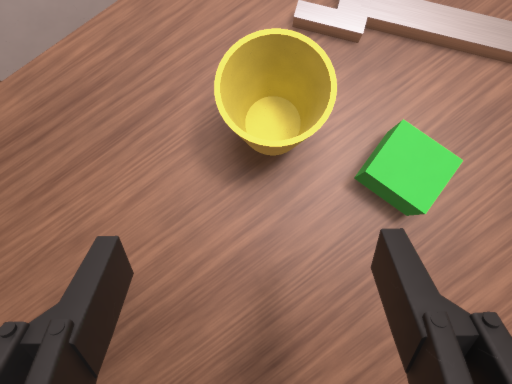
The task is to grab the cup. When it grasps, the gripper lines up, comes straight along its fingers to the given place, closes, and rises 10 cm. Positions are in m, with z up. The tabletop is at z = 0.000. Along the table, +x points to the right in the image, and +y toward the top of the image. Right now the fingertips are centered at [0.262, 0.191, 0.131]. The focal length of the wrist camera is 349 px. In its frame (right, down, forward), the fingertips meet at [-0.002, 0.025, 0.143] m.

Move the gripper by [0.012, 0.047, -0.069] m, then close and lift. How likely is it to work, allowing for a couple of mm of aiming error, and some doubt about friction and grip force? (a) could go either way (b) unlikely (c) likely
b

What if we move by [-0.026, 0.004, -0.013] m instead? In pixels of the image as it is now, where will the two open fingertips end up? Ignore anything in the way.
[81, 243] and [306, 238]

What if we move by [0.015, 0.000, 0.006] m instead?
[156, 257] and [418, 250]

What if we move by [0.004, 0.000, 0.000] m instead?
[137, 255] and [385, 249]

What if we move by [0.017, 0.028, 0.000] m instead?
[168, 188] and [413, 181]
